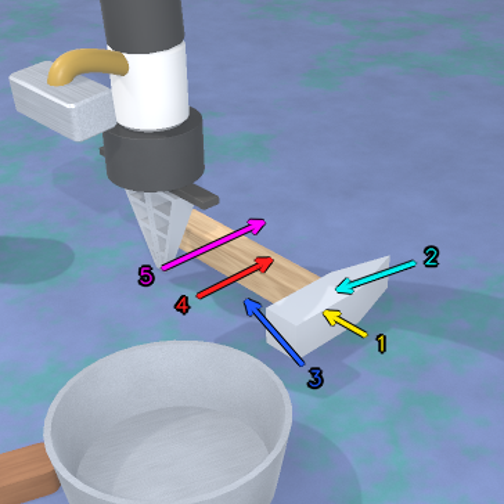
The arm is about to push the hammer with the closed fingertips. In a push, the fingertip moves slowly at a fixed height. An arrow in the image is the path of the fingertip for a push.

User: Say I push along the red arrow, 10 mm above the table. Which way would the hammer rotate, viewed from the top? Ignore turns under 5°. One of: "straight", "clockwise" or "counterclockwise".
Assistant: clockwise
